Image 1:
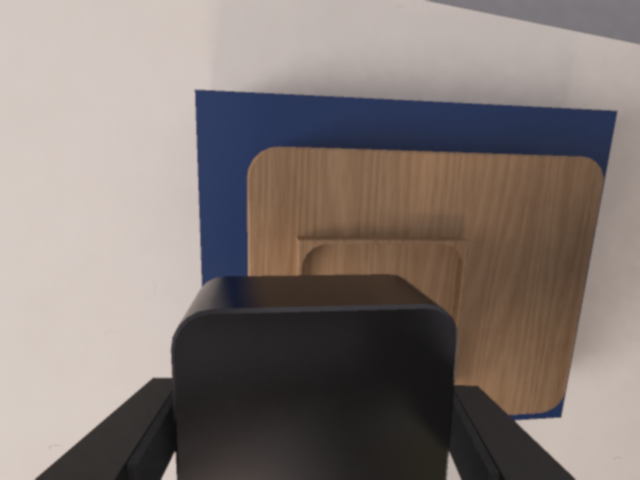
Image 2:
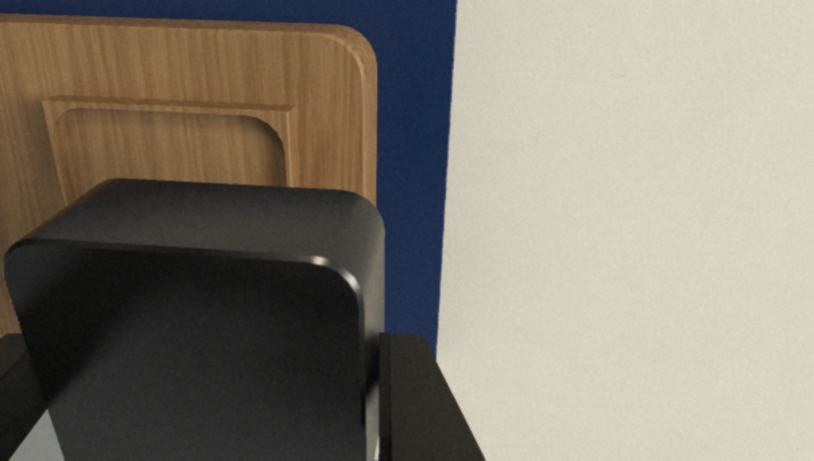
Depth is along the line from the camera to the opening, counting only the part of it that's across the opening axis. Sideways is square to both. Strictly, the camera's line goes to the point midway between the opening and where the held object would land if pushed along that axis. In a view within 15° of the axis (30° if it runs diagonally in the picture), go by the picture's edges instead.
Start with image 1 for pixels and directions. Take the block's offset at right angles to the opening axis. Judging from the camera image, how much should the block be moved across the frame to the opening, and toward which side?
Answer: 28 mm toward the right

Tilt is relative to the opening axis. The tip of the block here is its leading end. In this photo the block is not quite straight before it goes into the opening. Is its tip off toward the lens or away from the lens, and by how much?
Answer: Away from the lens, 3°

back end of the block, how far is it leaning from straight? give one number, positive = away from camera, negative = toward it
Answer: -3°

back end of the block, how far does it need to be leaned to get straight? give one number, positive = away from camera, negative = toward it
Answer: +3°

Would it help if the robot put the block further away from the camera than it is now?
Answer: Yes
